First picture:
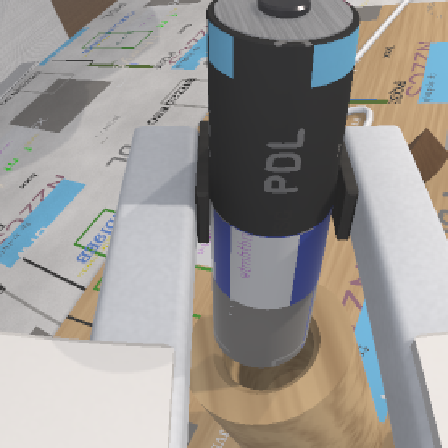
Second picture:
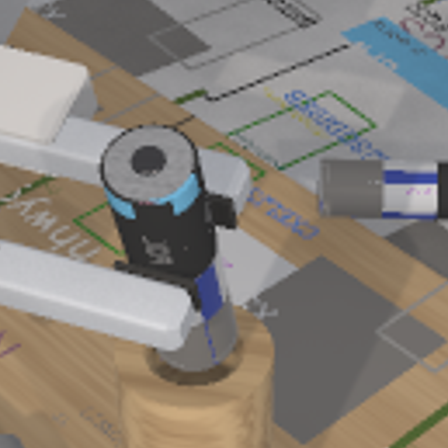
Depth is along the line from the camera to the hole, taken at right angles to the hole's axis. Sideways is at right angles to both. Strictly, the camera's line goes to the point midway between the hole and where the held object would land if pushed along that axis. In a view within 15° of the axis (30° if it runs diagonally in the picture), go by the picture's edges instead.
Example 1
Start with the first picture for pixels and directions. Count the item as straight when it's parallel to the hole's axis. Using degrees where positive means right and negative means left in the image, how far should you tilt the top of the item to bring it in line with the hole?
-17°
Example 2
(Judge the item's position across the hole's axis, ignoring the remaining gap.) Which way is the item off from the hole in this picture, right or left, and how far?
Right, 1 mm
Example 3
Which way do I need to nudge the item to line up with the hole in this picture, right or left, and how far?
Left, 1 mm
